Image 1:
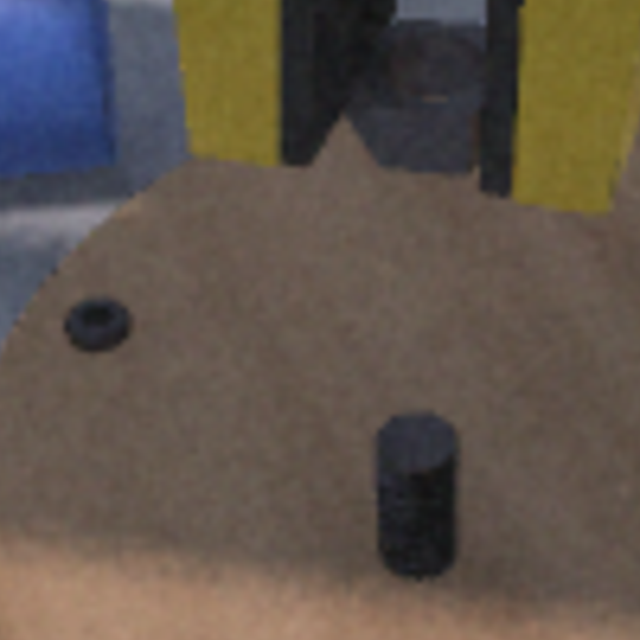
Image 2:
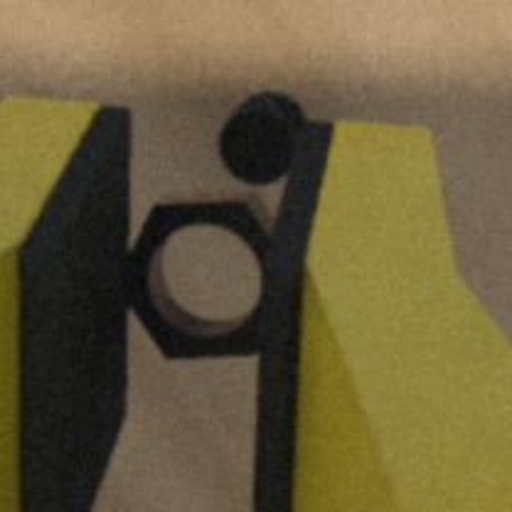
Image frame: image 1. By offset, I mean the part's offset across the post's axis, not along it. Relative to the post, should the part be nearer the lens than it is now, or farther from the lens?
Nearer
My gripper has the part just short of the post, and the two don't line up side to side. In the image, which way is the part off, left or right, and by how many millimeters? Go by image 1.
Right, 1 mm
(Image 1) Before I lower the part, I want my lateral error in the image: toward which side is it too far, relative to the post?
The right.
